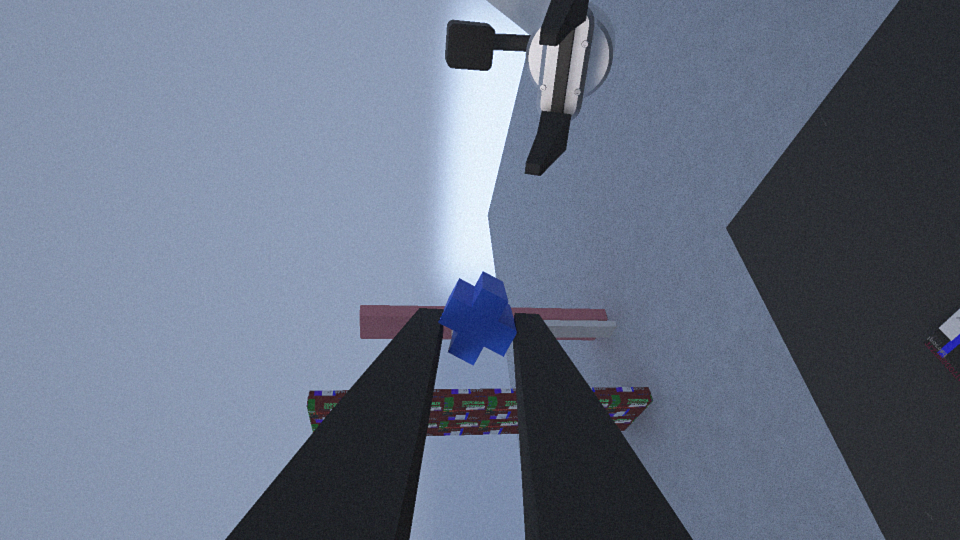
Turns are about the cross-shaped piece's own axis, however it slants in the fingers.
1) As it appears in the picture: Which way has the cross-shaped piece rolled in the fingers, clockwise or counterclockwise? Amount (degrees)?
Clockwise, 25°
